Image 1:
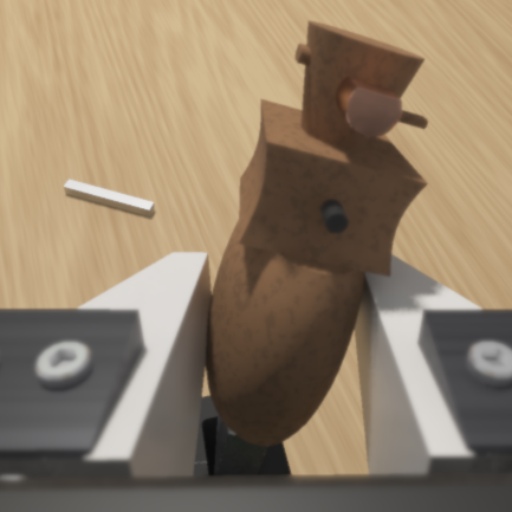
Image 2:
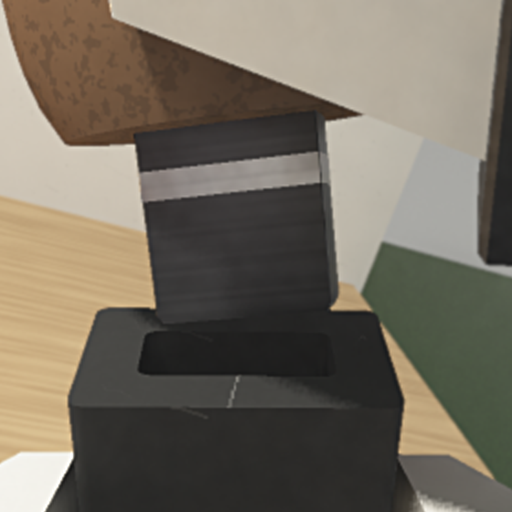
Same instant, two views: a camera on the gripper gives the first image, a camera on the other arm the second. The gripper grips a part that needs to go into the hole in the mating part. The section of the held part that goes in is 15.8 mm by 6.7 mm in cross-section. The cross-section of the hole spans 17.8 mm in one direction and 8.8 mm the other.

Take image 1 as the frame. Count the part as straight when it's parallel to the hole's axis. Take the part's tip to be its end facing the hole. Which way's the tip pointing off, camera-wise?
Toward the camera.
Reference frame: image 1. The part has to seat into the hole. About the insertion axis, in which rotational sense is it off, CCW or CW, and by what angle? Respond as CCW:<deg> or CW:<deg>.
CW:11
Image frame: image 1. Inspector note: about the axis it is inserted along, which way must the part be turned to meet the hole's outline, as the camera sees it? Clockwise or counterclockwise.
counterclockwise
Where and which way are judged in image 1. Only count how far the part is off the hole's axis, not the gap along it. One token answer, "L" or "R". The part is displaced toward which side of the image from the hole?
R
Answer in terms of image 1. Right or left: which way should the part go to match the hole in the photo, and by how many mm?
Left, 0.7 mm
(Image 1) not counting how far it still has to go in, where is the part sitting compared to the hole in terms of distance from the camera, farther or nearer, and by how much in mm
nearer, 1.2 mm
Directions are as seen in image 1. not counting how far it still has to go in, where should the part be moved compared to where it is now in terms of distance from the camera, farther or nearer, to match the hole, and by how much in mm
farther, 1.2 mm
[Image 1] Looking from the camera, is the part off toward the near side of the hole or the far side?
Near side
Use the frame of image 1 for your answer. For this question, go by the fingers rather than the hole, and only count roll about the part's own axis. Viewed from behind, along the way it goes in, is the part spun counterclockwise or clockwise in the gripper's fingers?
counterclockwise
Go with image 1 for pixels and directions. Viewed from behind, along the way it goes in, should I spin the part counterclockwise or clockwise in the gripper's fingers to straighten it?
clockwise
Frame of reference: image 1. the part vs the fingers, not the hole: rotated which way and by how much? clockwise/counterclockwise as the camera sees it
counterclockwise, 4°
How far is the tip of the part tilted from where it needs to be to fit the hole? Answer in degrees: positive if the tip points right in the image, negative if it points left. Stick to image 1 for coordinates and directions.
-19°
